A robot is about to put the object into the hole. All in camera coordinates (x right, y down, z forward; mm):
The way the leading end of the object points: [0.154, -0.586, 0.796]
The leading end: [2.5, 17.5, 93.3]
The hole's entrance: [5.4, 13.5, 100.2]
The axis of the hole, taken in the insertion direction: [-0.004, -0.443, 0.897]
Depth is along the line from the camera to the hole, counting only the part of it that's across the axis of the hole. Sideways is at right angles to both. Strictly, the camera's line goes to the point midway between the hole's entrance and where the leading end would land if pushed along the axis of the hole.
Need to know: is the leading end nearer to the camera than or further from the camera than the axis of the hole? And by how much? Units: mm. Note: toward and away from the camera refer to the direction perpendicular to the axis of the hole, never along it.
0.3 mm further

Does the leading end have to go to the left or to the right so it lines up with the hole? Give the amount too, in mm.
3.0 mm right

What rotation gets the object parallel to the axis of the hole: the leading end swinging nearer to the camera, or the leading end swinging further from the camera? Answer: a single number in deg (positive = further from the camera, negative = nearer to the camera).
9.4

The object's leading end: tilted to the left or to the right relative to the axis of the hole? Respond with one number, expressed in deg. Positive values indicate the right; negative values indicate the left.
9.8
